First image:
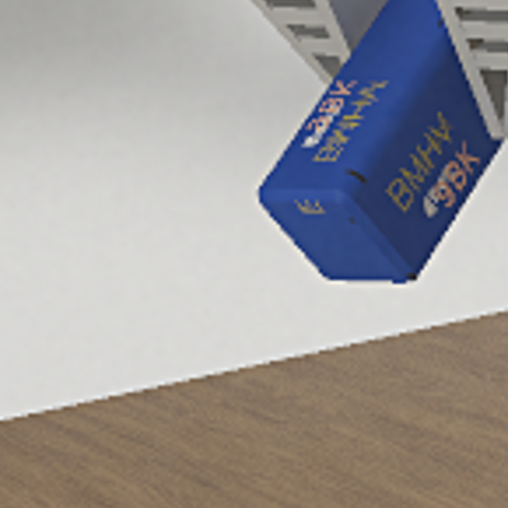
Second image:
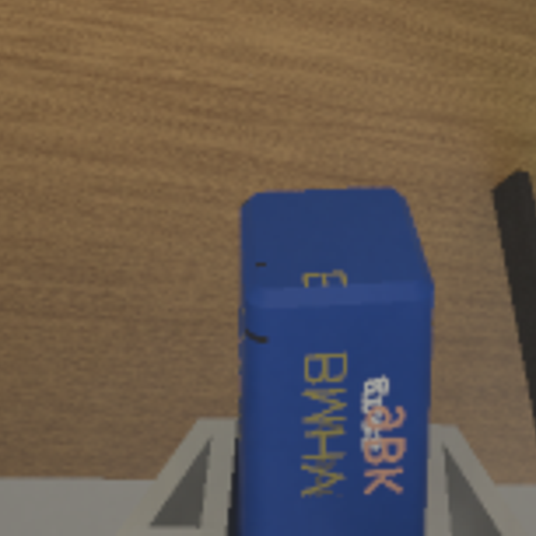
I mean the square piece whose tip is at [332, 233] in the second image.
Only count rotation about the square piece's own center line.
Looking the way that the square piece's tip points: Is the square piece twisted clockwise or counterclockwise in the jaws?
Clockwise
